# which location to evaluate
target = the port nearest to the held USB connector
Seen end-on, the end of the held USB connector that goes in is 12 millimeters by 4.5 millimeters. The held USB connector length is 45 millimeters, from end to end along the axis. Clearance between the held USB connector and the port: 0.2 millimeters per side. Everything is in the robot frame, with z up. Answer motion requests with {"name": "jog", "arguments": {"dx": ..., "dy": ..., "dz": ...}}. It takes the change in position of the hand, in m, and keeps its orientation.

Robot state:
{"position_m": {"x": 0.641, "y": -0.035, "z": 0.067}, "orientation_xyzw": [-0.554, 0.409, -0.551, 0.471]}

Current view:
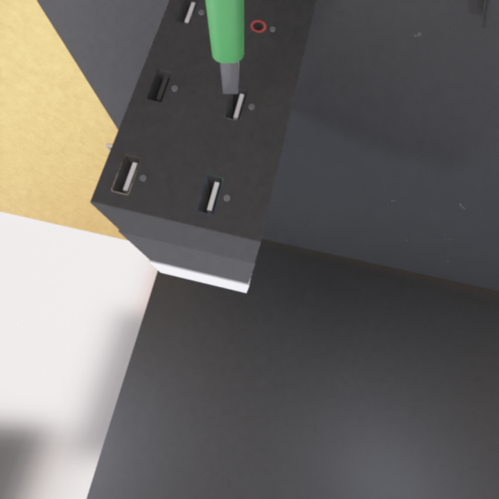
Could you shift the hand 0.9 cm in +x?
{"name": "jog", "arguments": {"dx": 0.009, "dy": 0.000, "dz": 0.000}}

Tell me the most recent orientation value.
[-0.554, 0.409, -0.551, 0.471]
